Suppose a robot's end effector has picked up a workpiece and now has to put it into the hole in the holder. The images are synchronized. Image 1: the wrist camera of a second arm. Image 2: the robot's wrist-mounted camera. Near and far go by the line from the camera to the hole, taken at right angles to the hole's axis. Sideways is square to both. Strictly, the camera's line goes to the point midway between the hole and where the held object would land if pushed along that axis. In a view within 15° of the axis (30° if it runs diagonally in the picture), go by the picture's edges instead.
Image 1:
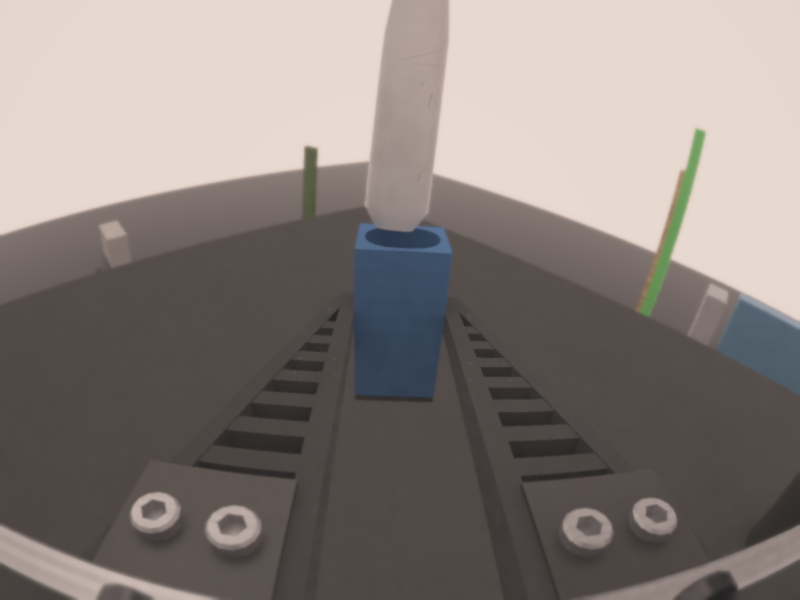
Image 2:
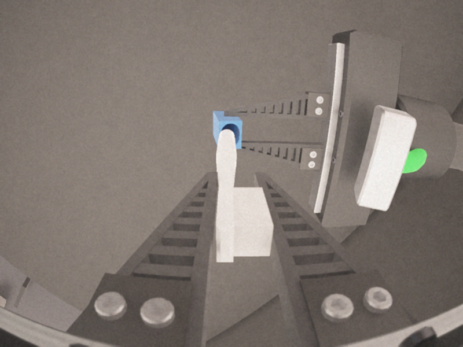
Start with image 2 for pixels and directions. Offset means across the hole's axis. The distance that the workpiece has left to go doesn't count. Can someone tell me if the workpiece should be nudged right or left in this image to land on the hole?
It should be nudged right.
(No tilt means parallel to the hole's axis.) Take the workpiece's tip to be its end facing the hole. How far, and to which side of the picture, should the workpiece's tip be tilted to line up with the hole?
6.1° to the left
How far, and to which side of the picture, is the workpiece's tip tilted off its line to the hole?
6.1° to the right
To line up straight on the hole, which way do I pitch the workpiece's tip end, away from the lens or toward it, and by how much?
Toward the lens, 7.3°
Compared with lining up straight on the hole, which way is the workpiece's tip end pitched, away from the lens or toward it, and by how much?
Away from the lens, 7.3°
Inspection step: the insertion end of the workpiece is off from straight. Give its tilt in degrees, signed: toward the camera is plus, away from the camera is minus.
-7.3°
